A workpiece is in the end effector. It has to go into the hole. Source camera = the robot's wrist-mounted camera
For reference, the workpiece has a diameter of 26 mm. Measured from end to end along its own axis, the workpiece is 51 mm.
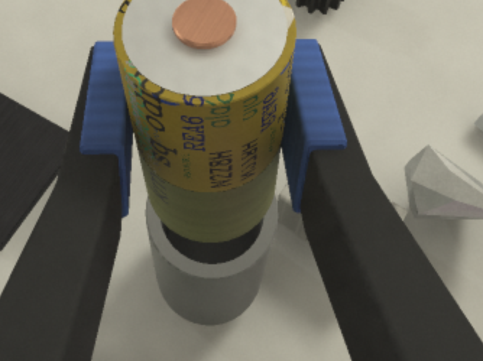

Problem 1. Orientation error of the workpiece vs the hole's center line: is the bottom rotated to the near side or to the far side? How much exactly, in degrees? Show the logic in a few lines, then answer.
If it were straight, the workpiece would be seen about 22° from end-on
It's seen about 24° from end-on
Its rear end leans 24 - 22 = 2° to the far side, so its bottom points to the near side
Answer: near side, 2°

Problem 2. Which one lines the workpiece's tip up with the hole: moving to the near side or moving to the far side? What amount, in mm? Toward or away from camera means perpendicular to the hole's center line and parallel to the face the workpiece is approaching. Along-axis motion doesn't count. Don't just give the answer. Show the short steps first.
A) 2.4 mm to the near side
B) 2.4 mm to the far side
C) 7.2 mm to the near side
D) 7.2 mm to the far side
Bottom at [211, 177], hole at [211, 208]
Gap along the axis ≈ 37.5 mm
Pushed straight in, it lands at [208, 237]
Its miss has a component of 29.0 px to the near side
Scale that way ≈ 4.05 px/mm
Offset = 29.0 / 4.05 = 7.2 mm
Answer: D

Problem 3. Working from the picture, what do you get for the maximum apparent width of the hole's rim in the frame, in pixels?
105 px

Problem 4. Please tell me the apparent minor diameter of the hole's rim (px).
104 px

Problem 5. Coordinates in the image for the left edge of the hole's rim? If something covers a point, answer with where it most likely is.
[159, 206]

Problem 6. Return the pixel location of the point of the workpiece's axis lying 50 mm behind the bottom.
[204, 24]
